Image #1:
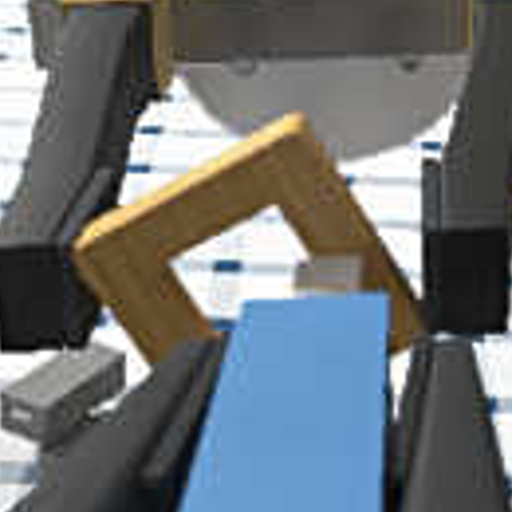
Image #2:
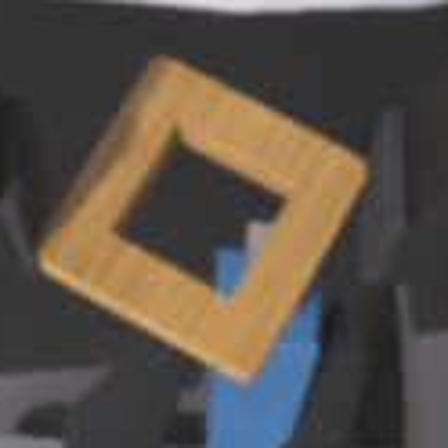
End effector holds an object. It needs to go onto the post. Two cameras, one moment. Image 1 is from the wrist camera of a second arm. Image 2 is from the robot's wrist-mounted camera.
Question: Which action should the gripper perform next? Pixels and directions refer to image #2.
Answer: Tilt the object's back end 4° away from the camera, pivoting on its leading end. Twist it 28° counterclockwise, as seen from its back end. Shift the object 10 mm right. Then push it straight on.
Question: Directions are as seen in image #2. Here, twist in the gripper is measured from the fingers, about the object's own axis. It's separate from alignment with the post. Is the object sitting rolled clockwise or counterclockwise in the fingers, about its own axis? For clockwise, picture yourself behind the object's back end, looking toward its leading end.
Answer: Clockwise
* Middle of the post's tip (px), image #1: (330, 286)
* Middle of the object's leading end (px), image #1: (250, 297)
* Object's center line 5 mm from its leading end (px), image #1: (255, 278)
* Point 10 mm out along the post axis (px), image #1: (335, 254)
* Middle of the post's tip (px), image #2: (276, 250)
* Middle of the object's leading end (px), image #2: (203, 224)
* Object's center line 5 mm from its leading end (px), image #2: (203, 212)
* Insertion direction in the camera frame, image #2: [0.11, 0.30, 0.95]
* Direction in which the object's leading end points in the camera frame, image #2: [0.10, 0.24, 0.96]
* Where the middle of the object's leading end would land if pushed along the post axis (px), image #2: (202, 232)
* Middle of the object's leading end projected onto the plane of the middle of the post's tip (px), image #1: (248, 306)
